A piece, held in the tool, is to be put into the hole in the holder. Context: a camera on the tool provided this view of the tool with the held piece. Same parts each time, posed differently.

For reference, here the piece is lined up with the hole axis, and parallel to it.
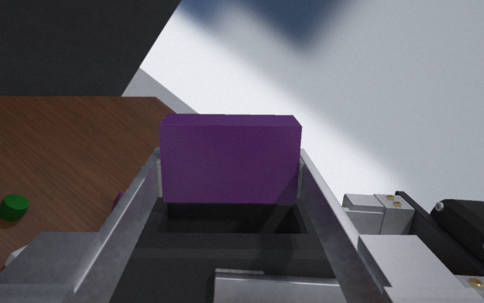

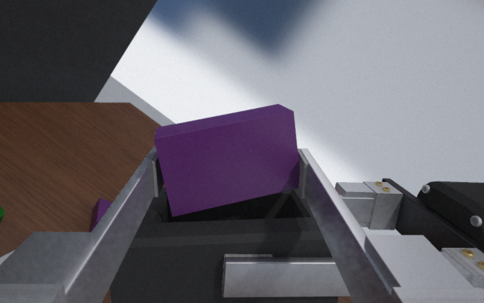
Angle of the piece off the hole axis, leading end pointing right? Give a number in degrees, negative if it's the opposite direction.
10
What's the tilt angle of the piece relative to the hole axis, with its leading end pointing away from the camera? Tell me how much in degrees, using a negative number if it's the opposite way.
1
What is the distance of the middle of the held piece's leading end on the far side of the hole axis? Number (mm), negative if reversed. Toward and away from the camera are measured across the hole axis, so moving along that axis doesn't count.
-3.2

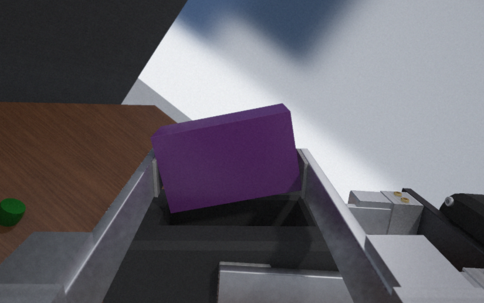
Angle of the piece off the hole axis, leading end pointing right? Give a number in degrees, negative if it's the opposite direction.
12
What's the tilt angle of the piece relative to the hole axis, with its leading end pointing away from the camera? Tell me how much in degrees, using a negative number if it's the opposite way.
0
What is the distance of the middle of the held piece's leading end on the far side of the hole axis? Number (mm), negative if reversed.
3.3

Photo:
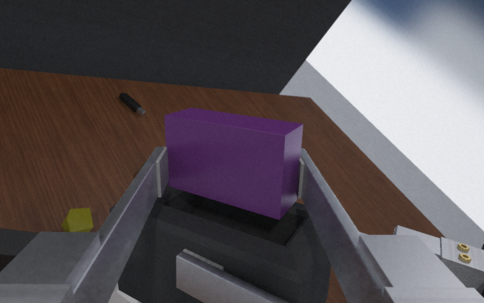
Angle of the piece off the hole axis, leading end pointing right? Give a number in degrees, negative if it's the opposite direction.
0
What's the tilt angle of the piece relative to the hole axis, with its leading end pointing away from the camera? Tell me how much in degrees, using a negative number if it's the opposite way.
0
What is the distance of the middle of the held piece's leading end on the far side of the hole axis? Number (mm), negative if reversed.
-0.9

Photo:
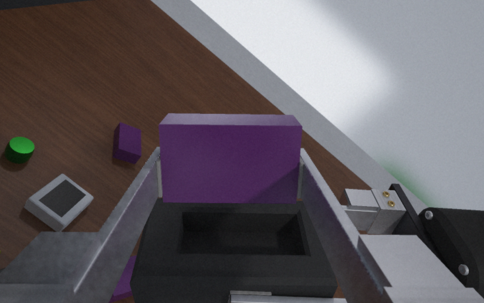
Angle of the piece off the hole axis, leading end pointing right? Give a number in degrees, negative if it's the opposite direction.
3
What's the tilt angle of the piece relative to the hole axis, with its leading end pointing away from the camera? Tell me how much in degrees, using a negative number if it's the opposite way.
-19
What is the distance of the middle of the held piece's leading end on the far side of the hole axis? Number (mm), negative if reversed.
-2.2

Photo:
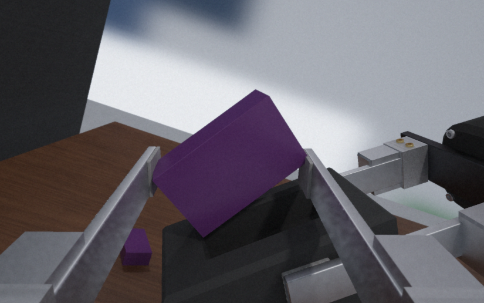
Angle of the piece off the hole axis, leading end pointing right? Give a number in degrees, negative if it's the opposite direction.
18
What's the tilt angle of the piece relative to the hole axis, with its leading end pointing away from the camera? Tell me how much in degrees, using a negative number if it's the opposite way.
2
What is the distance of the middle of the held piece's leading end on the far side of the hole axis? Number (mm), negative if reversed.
6.9
